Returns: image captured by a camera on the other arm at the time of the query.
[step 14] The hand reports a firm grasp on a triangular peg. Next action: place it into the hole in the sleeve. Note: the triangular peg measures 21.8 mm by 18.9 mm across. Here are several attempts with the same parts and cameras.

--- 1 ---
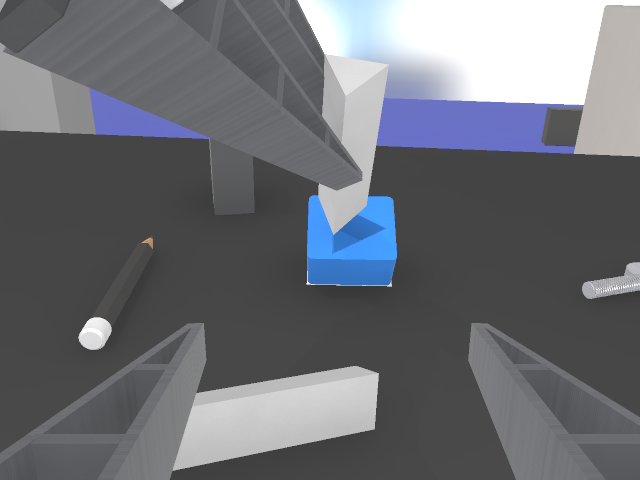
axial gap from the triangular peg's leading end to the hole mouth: 10.5 mm

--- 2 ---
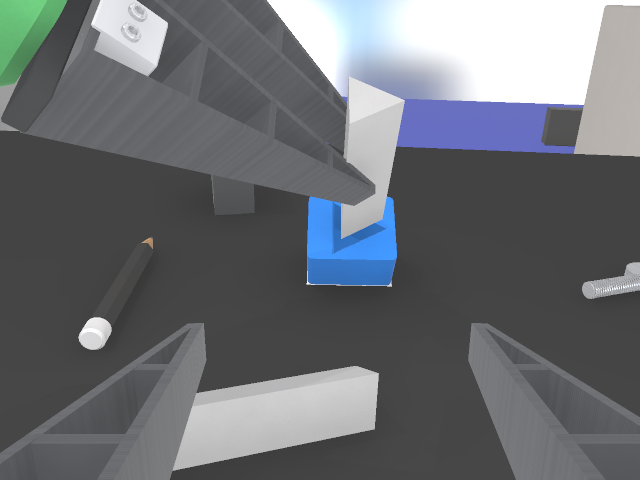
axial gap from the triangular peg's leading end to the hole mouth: 0.8 mm

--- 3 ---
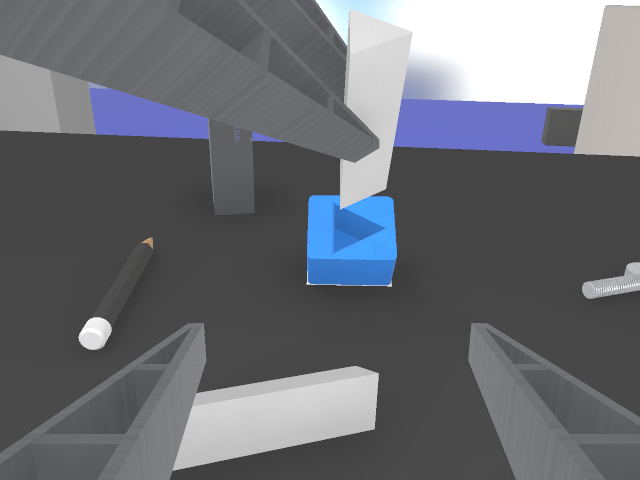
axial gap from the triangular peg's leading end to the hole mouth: 27.5 mm

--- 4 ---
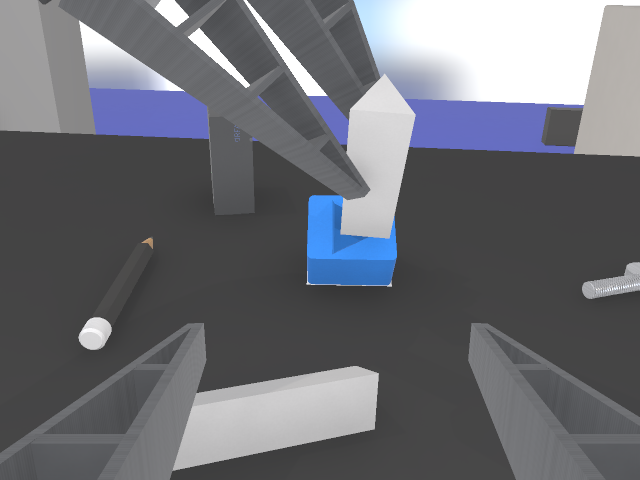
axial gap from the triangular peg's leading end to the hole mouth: 1.3 mm

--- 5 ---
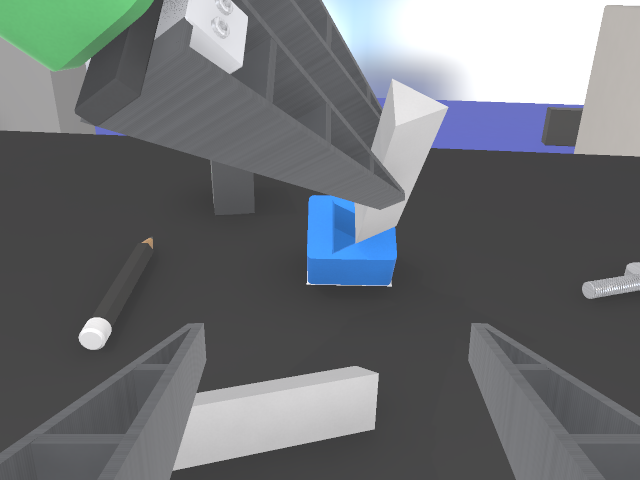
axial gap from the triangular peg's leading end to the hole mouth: 1.8 mm

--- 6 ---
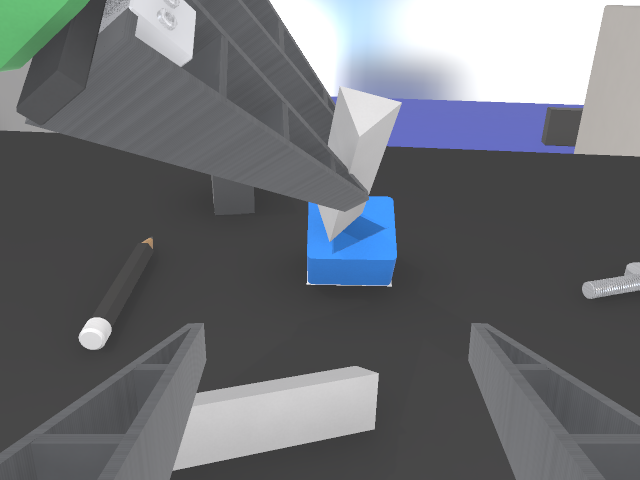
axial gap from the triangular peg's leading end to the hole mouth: 2.3 mm
